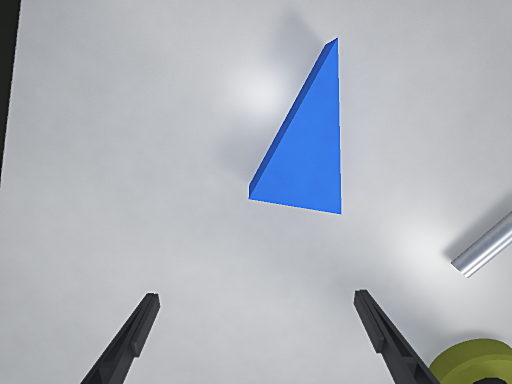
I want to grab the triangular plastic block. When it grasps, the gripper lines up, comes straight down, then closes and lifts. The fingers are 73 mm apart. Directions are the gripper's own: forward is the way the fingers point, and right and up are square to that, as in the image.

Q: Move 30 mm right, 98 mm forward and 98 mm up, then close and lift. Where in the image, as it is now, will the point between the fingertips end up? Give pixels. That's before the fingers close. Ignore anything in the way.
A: (305, 43)

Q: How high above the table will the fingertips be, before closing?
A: 20 mm

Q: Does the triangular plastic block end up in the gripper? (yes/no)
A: yes
